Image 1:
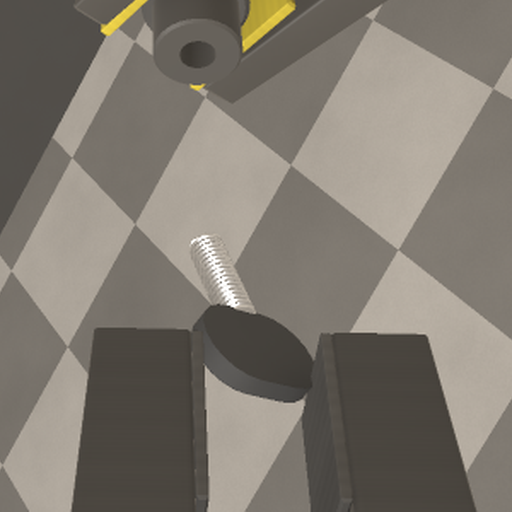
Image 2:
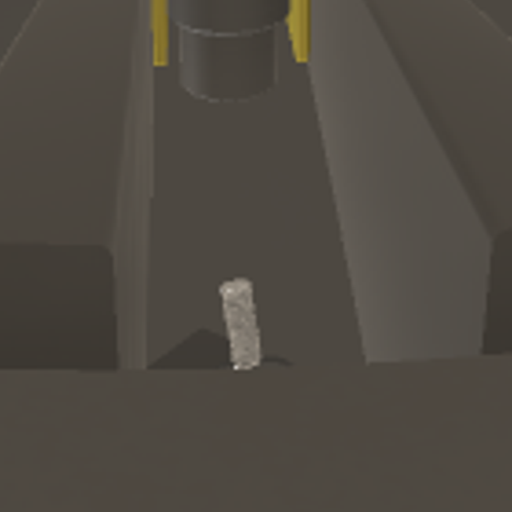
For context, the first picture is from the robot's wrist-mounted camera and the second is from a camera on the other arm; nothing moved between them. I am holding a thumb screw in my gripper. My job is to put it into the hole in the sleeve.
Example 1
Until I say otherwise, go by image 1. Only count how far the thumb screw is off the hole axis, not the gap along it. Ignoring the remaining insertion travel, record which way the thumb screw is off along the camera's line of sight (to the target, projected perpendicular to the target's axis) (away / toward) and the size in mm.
Away, 1.1 mm
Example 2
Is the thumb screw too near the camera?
No
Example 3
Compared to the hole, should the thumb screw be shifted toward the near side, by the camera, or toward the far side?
Toward the near side, 1.1 mm.
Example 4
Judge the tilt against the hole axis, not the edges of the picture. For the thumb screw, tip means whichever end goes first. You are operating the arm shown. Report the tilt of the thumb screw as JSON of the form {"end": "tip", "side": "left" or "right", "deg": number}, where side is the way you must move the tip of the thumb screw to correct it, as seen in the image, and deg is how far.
{"end": "tip", "side": "right", "deg": 16}
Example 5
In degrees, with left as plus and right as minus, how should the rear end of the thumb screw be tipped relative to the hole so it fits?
+16°
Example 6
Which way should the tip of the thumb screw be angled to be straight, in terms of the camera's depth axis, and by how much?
Toward the camera, 6°
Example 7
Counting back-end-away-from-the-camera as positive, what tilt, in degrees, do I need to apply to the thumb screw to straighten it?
6 degrees
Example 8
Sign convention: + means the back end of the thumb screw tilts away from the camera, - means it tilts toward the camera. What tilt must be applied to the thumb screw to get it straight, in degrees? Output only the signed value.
+6
